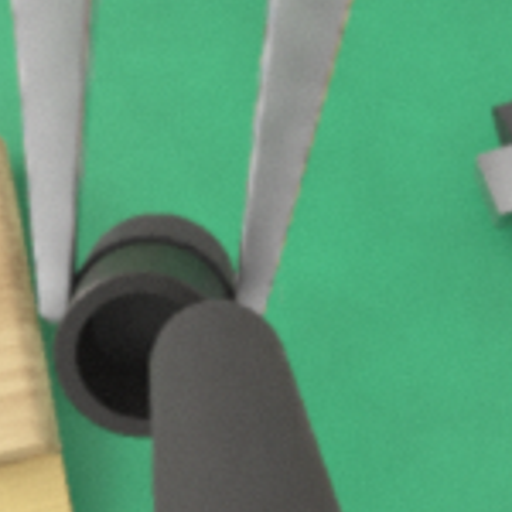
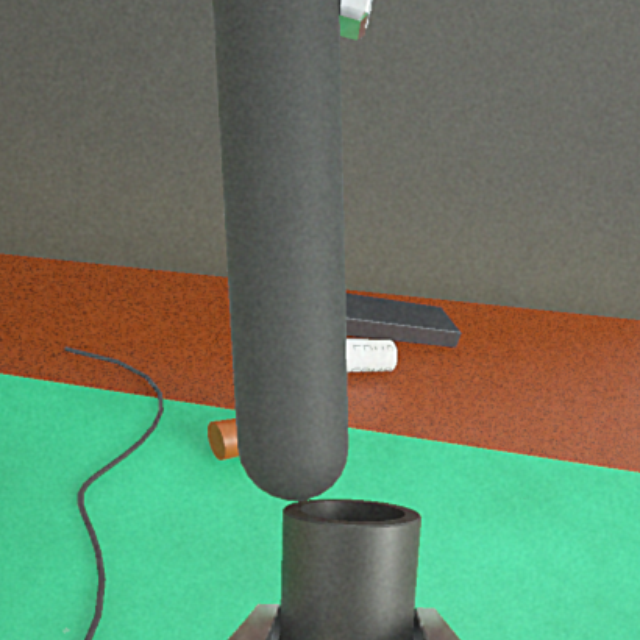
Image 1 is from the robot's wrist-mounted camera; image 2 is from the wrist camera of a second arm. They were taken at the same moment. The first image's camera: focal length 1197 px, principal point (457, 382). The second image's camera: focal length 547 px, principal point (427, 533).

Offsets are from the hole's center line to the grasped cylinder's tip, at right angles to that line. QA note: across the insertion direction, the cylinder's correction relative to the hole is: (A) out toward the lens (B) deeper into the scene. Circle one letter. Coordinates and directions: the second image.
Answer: B
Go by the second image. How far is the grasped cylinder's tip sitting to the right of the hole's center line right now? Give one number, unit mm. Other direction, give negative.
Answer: -11.2
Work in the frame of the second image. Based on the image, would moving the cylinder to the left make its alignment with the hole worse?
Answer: Yes
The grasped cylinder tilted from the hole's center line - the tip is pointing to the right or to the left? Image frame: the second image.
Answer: Right
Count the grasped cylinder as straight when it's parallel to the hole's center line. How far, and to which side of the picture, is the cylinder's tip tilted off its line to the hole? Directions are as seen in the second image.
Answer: 4° to the right
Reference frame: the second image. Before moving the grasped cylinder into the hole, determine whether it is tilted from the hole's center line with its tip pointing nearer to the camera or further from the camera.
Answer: Nearer
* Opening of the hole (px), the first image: (143, 356)
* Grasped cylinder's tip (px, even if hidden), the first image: (216, 347)
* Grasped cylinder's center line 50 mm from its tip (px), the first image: (238, 473)
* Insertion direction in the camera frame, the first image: [-0.19, -0.27, 0.94]
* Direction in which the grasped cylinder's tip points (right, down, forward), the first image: [-0.24, -0.34, 0.91]
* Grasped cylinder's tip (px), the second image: (296, 499)
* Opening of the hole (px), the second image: (353, 510)
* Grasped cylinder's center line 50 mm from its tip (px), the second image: (285, 218)
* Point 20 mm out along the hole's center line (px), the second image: (358, 409)
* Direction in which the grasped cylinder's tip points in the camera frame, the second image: [0.00, 0.98, 0.17]
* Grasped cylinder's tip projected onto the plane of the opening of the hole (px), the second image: (296, 510)
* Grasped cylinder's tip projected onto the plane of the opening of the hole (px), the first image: (216, 343)
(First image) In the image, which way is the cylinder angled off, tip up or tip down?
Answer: Tip up
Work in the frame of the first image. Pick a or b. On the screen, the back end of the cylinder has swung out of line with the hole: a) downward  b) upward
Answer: a
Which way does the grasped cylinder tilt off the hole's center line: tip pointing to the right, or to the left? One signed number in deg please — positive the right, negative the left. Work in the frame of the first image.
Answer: -3
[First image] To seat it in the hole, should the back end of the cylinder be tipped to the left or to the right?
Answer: left
